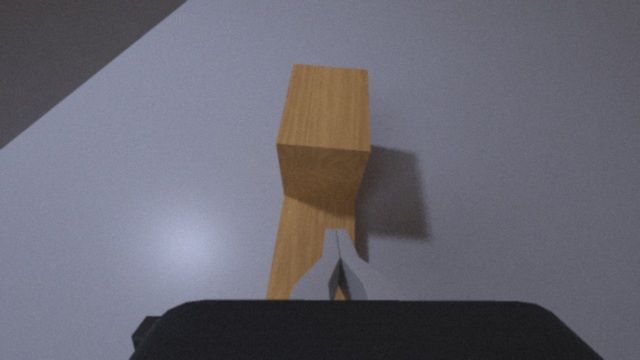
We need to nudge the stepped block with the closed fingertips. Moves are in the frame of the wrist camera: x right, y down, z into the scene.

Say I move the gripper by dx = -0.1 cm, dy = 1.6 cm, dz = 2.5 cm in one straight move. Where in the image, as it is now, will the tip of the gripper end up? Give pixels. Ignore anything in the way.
(330, 262)

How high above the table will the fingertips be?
3.3 cm

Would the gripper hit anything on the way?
No

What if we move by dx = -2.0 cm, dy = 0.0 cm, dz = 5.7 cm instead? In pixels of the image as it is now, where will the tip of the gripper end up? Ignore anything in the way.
(297, 220)

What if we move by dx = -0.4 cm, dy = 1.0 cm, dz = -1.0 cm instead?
(325, 277)

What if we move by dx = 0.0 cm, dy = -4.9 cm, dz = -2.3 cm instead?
(339, 107)

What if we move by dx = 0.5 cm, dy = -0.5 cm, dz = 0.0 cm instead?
(348, 230)

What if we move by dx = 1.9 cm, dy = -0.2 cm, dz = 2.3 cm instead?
(370, 226)

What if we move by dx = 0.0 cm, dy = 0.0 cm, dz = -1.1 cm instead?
(336, 249)

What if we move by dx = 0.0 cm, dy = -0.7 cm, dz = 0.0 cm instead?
(335, 225)

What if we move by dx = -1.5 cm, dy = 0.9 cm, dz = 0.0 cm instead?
(299, 265)
